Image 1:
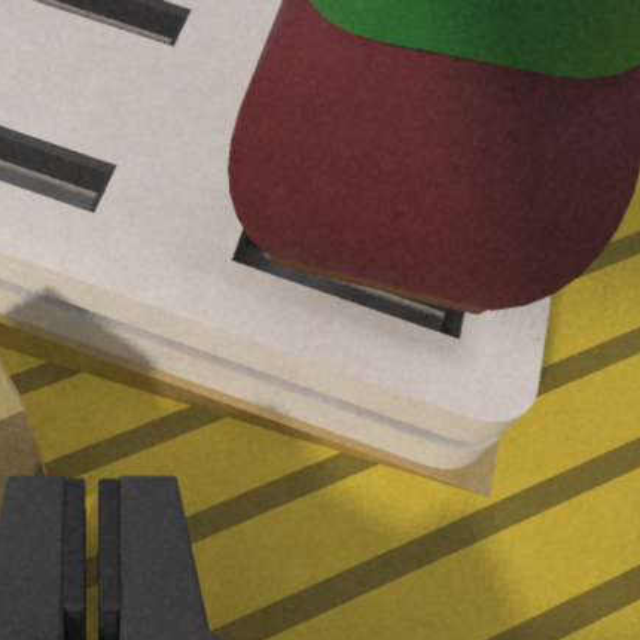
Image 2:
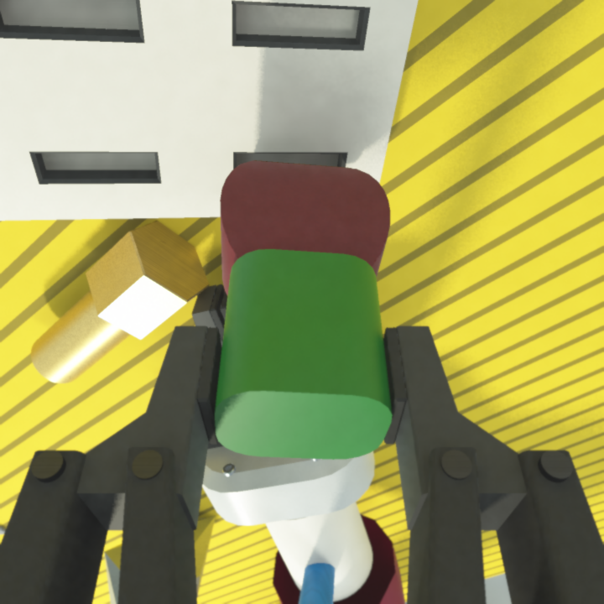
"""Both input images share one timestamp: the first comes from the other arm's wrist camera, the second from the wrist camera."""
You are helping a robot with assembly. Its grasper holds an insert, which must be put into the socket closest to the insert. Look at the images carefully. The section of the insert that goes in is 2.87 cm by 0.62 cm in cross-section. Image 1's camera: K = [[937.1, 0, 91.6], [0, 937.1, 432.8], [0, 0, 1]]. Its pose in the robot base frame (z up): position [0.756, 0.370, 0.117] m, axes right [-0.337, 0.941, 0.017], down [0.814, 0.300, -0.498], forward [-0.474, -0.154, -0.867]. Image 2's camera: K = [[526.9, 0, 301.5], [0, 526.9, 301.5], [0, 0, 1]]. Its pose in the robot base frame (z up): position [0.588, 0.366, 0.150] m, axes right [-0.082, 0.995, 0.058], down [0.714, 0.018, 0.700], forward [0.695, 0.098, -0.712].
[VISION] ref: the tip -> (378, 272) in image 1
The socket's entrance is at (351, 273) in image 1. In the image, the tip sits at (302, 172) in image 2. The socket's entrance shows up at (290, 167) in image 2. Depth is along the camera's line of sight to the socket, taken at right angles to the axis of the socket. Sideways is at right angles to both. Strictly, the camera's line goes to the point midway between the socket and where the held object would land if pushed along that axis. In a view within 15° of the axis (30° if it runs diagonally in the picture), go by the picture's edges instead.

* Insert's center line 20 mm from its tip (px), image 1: (415, 167)
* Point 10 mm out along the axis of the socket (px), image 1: (378, 224)
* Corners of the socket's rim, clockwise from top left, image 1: (254, 217), (462, 288), (453, 331), (240, 257)
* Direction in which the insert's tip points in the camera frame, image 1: [0.05, 0.46, 0.89]
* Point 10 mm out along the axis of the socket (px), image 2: (295, 186)
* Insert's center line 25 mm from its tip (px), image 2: (302, 230)
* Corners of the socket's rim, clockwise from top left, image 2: (236, 155), (344, 155), (340, 179), (237, 180)
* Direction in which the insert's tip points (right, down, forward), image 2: [0.00, -0.74, 0.67]
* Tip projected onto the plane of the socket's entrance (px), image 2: (300, 168)
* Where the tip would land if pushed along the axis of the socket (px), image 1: (372, 282)
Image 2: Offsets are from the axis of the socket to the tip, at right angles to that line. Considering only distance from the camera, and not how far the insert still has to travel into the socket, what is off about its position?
It is too far from the camera
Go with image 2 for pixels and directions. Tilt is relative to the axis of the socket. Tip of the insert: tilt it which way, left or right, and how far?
9° to the left
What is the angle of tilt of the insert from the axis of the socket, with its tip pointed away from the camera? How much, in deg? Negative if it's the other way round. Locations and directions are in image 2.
-1
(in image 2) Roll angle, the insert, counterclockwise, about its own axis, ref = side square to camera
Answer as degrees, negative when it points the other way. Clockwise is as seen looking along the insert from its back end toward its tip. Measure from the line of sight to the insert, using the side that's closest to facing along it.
-5
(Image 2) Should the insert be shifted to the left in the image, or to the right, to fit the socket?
It should be shifted to the left.
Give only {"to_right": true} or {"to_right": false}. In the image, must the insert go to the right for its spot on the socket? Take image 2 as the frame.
{"to_right": false}
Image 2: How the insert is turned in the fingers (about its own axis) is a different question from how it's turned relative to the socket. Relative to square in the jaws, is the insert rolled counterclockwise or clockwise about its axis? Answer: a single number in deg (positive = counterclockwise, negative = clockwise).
-5
